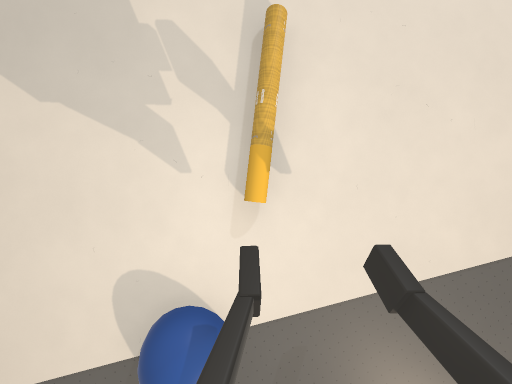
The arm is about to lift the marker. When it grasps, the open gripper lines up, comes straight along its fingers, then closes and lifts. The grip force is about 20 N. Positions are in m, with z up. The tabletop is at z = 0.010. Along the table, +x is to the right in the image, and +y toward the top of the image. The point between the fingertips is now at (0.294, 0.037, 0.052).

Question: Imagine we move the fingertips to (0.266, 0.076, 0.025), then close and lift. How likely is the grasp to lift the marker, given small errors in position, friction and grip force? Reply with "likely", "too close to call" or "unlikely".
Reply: too close to call

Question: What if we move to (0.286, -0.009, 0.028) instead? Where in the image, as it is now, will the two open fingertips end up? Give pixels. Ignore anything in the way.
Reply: (243, 315) and (335, 313)

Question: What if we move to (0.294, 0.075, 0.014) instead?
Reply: (255, 190) and (337, 190)
